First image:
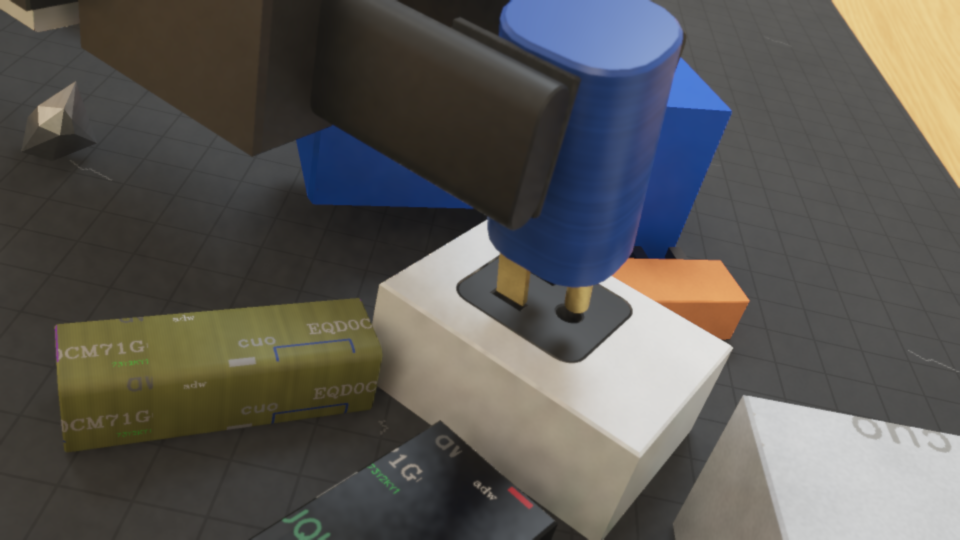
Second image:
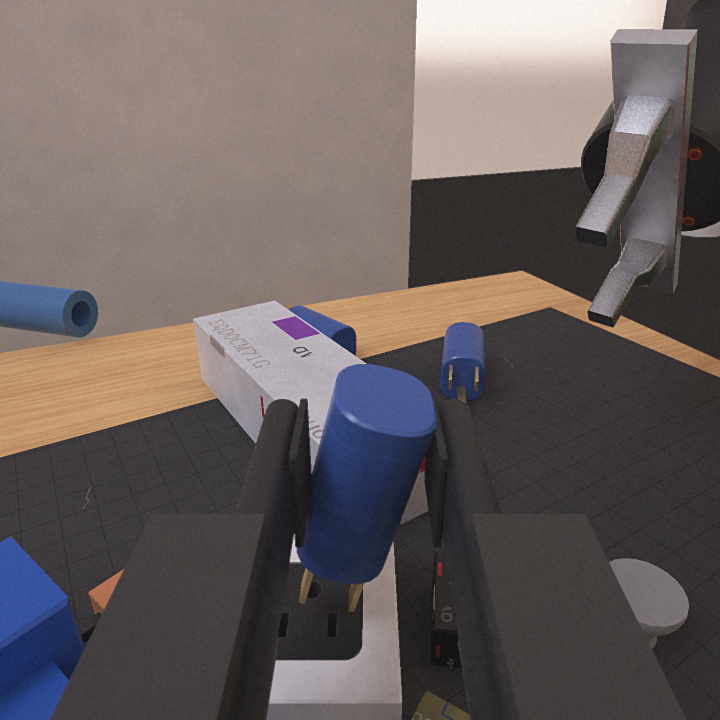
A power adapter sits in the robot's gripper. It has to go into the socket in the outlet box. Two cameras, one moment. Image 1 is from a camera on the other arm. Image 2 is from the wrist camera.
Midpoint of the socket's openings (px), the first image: (545, 298)
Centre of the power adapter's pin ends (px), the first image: (551, 290)
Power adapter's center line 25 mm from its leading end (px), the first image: (565, 197)
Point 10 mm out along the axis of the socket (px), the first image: (558, 260)
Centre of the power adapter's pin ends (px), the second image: (328, 581)
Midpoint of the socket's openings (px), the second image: (309, 606)
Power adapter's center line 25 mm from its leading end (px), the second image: (349, 513)
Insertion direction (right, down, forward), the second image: [0.00, 0.90, 0.44]
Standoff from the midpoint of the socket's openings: 6.5 mm
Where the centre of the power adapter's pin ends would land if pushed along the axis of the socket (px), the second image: (329, 598)
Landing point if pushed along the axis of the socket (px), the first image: (543, 315)
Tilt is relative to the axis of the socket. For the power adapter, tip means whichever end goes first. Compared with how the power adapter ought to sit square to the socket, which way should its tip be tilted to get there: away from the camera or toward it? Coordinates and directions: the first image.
Toward it
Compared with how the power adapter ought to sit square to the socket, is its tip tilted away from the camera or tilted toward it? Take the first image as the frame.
Away from the camera
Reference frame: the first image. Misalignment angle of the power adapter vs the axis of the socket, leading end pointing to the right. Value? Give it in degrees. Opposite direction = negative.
7
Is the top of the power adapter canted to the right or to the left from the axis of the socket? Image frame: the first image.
Left
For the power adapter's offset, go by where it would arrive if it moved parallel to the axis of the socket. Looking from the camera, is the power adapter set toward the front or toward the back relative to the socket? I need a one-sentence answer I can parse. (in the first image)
It is set toward the front.
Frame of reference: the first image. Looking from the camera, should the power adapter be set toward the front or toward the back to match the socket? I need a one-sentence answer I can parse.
It should be set toward the back.
